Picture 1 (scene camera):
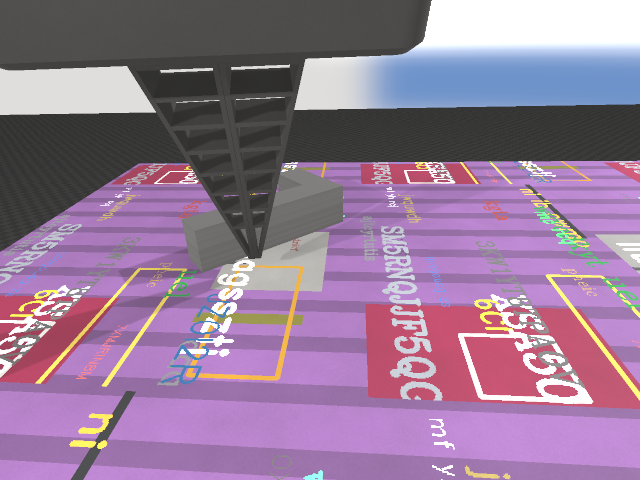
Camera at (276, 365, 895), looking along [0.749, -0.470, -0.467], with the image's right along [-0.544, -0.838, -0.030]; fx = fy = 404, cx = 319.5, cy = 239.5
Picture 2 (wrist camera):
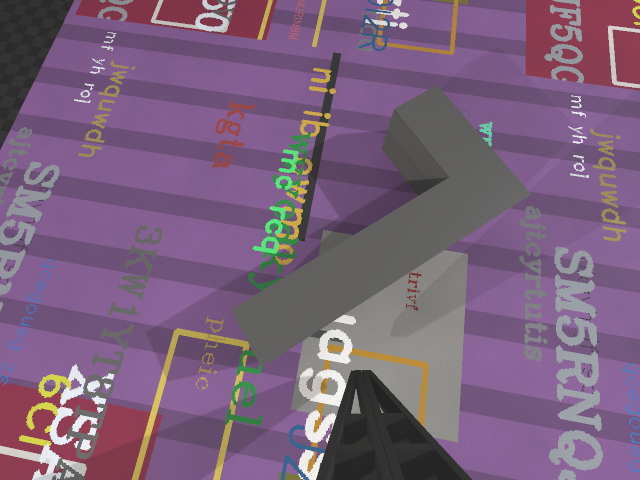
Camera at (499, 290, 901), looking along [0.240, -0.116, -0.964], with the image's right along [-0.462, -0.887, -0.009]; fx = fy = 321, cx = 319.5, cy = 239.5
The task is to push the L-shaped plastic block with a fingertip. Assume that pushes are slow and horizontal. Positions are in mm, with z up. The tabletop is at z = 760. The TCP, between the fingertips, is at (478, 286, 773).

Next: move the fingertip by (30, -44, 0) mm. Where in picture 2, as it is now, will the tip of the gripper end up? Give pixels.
(419, 253)

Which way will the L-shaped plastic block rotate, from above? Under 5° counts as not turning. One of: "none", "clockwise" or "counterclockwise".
none
